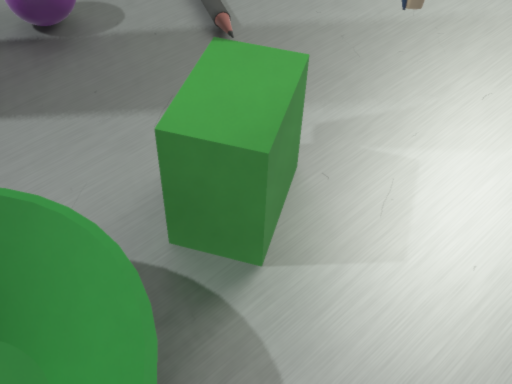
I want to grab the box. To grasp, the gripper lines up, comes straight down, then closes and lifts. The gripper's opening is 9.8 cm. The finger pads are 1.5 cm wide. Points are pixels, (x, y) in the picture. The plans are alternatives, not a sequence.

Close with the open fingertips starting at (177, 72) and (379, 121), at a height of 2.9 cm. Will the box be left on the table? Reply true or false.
true

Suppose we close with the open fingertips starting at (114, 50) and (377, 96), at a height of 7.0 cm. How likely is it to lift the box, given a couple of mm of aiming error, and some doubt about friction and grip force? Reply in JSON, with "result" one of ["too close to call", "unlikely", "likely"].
{"result": "unlikely"}

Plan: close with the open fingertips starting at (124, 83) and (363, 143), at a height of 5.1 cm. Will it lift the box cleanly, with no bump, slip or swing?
Yes.
